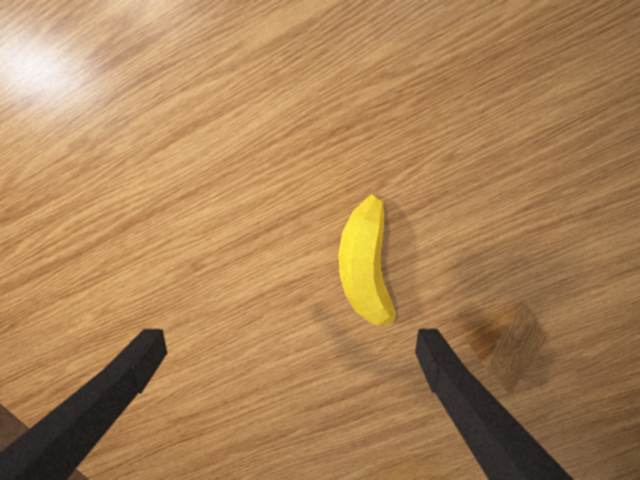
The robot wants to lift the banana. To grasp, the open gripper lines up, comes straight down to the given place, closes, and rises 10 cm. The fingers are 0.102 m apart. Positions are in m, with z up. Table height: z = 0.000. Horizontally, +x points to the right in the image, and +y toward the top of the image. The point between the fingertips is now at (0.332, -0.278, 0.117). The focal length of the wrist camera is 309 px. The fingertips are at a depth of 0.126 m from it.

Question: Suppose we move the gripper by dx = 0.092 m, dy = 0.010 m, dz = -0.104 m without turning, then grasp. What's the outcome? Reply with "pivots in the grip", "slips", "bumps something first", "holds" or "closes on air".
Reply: bumps something first
